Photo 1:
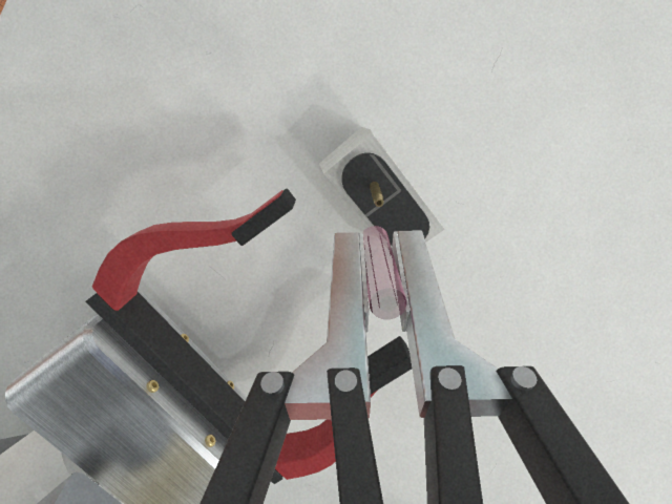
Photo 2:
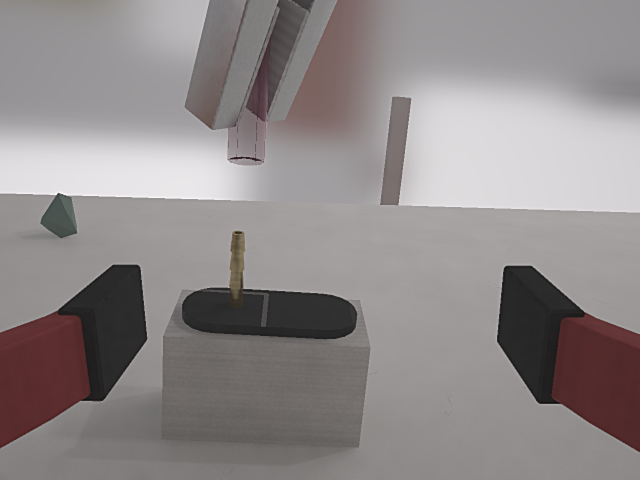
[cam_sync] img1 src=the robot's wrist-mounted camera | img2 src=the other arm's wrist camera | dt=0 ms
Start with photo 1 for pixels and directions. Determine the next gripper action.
Move the held tube 4.7 mm right and 3.8 mm to the near side. Then push it straight on.
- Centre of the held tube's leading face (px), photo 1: (374, 238)
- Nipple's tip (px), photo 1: (379, 202)
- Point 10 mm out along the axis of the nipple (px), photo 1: (382, 212)
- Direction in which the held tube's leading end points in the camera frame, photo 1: [0.00, -0.44, 0.90]
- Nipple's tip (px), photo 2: (238, 232)
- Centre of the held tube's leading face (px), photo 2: (245, 161)
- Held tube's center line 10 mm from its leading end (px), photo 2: (247, 119)
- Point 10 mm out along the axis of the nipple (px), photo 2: (239, 197)
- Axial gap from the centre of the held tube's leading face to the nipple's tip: 21.2 mm
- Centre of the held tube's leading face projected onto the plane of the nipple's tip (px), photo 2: (242, 241)
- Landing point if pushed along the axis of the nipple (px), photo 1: (369, 215)
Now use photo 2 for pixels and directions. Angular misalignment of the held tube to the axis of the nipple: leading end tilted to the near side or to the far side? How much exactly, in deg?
0°
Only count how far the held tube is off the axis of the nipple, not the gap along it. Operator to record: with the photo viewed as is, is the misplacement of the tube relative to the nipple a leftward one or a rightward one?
Rightward
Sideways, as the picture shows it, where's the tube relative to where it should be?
Too far right
